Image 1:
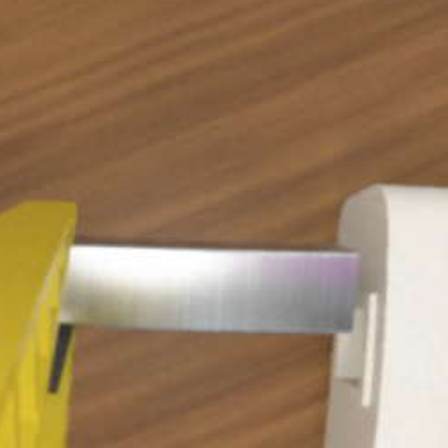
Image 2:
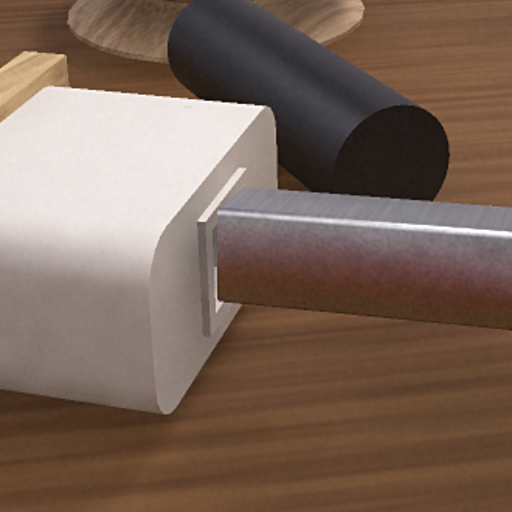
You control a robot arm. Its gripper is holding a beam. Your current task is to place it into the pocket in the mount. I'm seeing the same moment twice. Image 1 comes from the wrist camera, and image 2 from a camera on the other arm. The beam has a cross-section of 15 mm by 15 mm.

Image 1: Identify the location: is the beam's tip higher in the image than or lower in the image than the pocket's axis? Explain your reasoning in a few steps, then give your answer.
Tip at (342, 286), pocket at (349, 345)
Gap along the axis ≈ 4.8 mm
Pushed straight in, it lands at (366, 286)
Its miss has a component of 59.1 px up in the image
Scale that way ≈ 5.08 px/mm
Offset = 59.1 / 5.08 = 11.6 mm
Answer: higher
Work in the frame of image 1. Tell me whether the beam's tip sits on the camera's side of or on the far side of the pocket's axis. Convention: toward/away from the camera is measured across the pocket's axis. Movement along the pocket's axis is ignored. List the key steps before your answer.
Image 1: tip at (342, 286), pocket at (349, 345)
Image 2: tip at (232, 243), pocket at (229, 251)
Let g be the gap along the axis, d the offset away from image 1's camera, and s the offset downward in image 1
s ≈ -11.6 mm
In image 1 it looks 1.6 mm out along the axis: 0.95 g + 0.32 d + 0.02 s = 1.6
In image 2 it looks -1.3 mm across the axis (down is positive): 0.86 d - 0.51 s = -1.3
Solving: g = 4.8 mm, d = -8.4 mm
Answer: camera's side
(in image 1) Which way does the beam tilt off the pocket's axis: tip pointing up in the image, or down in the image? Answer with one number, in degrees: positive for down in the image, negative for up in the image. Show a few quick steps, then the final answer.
Tip at (342, 286)
50 mm back along its center line: (77, 278)
If it were straight, that would be at (78, 273)
The difference has a component of 5.3 px down in the image
At about 5.38 px/mm, that's 5.3 / 5.38 = 1.0 mm
Its rear end leans asin(1.0 / 50) = 1° that way, so its tip points up in the image
Answer: -1
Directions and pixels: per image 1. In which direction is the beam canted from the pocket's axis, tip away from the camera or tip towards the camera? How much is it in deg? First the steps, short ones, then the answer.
If it were straight, the beam would be seen about 72° from end-on
It's seen about 71° from end-on
Its rear end leans 72 - 71 = 1° towards the camera, so its tip points away from the camera
Answer: away, 1°
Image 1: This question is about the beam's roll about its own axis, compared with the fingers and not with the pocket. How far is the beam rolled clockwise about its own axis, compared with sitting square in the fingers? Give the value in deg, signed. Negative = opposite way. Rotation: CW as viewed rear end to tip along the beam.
-16
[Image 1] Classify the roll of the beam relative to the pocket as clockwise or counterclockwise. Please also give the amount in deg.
clockwise, 11°
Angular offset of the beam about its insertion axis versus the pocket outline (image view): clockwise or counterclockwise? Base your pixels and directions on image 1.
clockwise
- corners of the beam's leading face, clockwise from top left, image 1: (333, 242), (359, 251), (351, 334), (327, 316)
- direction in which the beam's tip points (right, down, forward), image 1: [1.00, 0.04, -0.09]
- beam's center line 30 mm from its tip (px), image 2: (421, 259)
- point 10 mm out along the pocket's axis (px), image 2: (286, 258)
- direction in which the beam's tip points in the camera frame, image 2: [-0.97, -0.08, 0.24]
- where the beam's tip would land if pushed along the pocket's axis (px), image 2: (203, 239)
